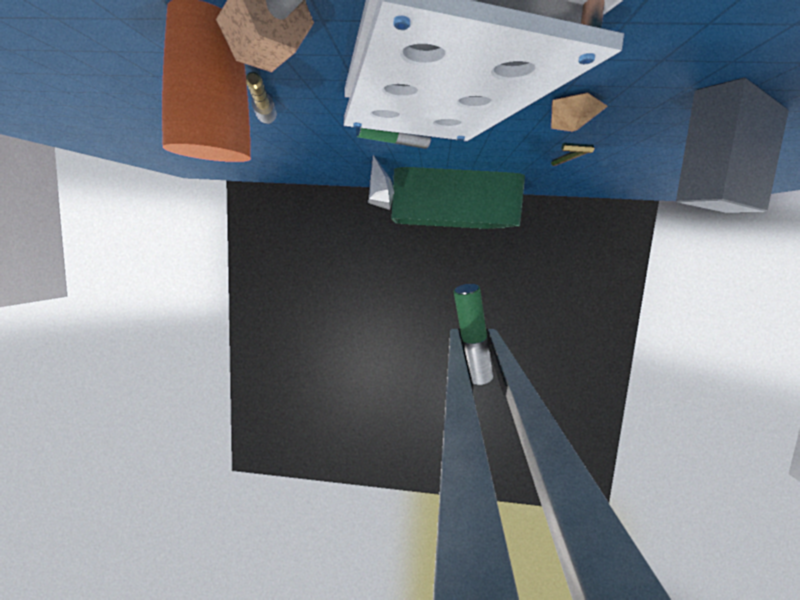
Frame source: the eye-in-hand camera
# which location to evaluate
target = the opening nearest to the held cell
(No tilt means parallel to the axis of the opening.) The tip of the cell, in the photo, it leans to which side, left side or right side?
left
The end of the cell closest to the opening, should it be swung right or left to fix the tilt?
It should be swung right.
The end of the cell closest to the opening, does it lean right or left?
It leans left.
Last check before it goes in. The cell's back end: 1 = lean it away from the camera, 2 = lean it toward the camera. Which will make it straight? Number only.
2
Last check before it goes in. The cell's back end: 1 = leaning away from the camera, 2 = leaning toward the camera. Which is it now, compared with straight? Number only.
1
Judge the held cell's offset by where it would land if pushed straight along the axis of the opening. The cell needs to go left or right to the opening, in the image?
Left
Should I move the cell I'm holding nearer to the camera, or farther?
I should move it nearer.
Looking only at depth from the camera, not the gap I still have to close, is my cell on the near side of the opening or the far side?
It's on the far side.
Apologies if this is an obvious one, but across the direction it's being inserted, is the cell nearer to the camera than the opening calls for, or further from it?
further
